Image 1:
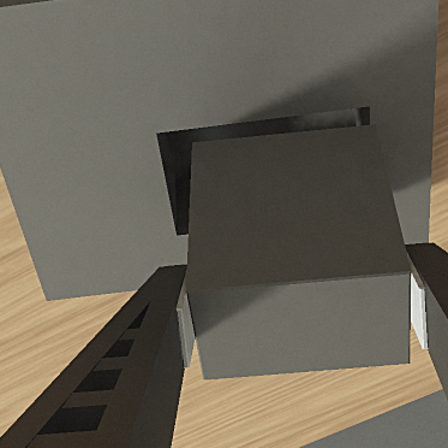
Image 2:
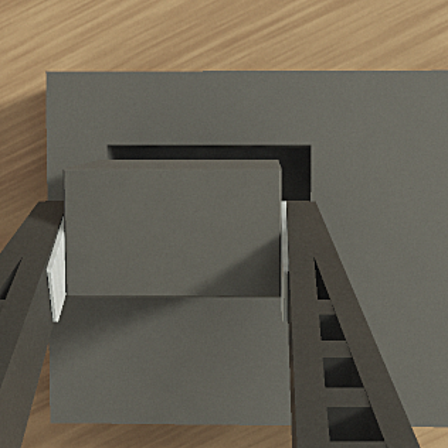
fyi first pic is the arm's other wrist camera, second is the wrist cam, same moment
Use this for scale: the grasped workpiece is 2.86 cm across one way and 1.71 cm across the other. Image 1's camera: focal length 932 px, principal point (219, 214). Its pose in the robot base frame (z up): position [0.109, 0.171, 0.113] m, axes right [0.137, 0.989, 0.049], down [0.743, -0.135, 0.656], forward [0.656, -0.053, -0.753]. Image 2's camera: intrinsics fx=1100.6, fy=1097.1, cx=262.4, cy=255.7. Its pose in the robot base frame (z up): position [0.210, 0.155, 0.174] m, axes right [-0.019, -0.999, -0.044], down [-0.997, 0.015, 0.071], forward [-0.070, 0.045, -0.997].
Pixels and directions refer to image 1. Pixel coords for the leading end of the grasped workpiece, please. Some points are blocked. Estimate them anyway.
(287, 176)
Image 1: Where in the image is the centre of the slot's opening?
(268, 174)
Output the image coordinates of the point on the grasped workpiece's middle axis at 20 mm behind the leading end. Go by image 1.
(295, 258)
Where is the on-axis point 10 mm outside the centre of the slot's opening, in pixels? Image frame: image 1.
(274, 214)
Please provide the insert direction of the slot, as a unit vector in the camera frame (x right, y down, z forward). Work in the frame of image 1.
[-0.05, -0.66, 0.75]
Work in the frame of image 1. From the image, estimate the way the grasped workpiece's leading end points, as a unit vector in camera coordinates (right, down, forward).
[0.00, -0.62, 0.78]
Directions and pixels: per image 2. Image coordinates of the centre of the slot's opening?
(208, 211)
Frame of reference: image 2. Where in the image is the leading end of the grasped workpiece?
(189, 211)
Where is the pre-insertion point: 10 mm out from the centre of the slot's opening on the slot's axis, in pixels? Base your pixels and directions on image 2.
(202, 213)
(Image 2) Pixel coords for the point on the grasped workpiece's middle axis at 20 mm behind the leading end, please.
(180, 223)
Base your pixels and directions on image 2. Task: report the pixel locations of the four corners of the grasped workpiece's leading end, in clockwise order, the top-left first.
(100, 159), (278, 159), (277, 263), (102, 263)
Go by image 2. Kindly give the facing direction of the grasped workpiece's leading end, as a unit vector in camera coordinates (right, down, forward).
[0.00, -0.12, 0.99]
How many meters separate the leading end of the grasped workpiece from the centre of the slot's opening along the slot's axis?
0.0012 m
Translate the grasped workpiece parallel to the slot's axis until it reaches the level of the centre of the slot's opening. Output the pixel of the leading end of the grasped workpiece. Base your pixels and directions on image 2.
(190, 211)
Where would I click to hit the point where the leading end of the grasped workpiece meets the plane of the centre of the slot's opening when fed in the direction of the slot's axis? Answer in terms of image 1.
(286, 172)
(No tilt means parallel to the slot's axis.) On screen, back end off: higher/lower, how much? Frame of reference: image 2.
Lower, 3.1°
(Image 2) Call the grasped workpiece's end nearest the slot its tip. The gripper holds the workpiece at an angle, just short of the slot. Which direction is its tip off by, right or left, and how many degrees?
Left, 2.5 degrees
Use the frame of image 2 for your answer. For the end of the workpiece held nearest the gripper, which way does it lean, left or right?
right
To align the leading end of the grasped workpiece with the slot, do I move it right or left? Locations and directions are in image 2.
Right
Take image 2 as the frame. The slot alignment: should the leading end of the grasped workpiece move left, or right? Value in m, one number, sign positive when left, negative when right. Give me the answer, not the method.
-0.0030
